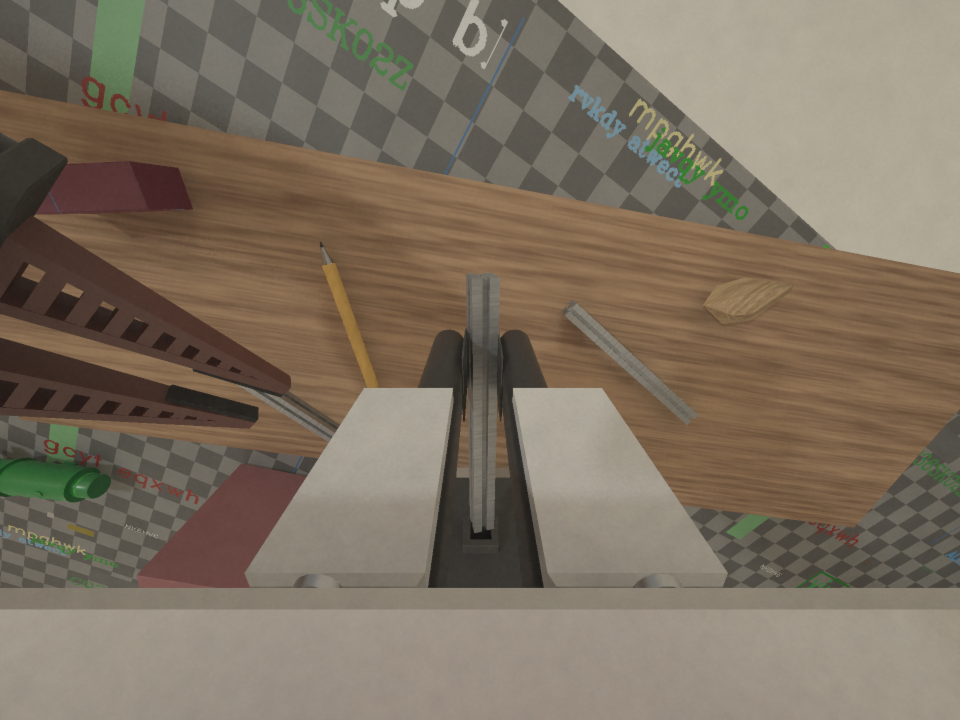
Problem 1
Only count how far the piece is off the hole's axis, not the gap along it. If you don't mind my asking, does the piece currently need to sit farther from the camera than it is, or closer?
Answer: farther
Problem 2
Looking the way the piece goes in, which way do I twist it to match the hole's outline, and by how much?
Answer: Clockwise, 14°
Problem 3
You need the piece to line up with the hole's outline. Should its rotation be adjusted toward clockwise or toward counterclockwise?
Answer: It should be adjusted toward clockwise.
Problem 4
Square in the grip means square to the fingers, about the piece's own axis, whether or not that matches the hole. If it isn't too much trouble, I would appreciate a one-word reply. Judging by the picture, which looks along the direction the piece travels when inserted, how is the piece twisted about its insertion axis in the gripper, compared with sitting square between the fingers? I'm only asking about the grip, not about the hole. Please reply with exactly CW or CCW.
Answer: CCW
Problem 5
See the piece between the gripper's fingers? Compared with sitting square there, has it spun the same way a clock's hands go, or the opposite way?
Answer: It has spun the opposite way to a clock's hands, by 14°.
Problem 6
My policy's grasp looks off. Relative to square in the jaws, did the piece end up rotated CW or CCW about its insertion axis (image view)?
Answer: CCW
